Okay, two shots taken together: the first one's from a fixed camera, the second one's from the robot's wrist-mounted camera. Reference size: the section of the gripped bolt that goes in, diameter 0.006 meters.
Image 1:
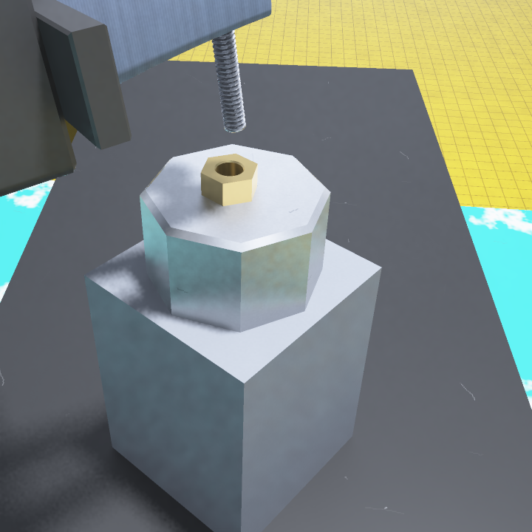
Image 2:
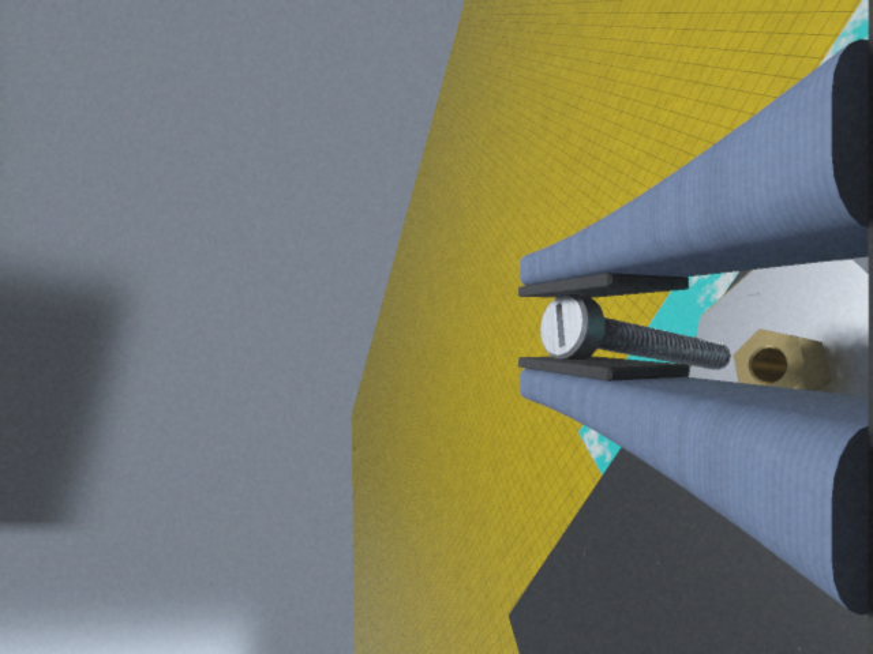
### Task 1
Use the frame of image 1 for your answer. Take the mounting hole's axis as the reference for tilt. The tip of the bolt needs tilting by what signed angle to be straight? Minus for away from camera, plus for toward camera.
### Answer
+4°
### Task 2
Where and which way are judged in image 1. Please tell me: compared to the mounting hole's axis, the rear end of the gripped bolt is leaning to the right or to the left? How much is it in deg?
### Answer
left, 7°
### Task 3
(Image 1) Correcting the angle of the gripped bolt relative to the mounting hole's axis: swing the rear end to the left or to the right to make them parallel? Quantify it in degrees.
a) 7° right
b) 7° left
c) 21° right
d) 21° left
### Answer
a
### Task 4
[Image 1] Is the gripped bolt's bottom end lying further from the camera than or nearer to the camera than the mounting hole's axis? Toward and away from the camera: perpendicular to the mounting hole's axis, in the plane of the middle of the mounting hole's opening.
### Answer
further
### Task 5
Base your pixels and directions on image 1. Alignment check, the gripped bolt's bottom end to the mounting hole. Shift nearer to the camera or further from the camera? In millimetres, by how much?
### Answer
nearer, 0.8 mm
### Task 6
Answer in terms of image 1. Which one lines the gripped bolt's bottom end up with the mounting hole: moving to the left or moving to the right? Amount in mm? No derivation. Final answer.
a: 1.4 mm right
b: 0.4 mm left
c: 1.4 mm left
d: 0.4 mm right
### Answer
c
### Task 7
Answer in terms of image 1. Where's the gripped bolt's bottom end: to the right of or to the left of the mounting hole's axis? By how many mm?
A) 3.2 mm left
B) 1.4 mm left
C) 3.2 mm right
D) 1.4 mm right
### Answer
D
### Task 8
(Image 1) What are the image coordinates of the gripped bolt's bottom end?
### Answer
(235, 127)
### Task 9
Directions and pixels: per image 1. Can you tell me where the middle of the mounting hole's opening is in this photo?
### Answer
(229, 168)
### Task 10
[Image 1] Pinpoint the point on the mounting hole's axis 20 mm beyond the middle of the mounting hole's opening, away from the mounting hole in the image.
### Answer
(229, 101)
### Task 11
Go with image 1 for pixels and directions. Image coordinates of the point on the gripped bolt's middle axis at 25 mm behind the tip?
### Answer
(223, 38)
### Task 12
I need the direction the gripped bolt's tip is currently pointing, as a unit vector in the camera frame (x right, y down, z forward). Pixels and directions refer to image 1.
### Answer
[0.08, 0.72, 0.69]
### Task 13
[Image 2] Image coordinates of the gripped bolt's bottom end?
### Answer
(717, 356)
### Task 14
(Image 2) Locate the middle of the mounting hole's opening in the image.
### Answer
(767, 364)
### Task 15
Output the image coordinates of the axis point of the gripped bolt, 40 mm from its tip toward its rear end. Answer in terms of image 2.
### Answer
(573, 327)
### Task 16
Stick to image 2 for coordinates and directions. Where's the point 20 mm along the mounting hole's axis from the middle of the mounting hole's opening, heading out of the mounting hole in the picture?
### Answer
(695, 352)
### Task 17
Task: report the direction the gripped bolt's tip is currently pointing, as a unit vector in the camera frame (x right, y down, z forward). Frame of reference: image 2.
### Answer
[0.89, 0.15, 0.42]
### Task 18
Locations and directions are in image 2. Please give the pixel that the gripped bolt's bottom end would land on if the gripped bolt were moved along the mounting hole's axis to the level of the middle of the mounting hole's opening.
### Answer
(759, 364)
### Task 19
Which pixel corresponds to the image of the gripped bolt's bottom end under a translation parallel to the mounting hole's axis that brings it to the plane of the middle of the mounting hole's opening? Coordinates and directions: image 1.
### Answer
(234, 166)
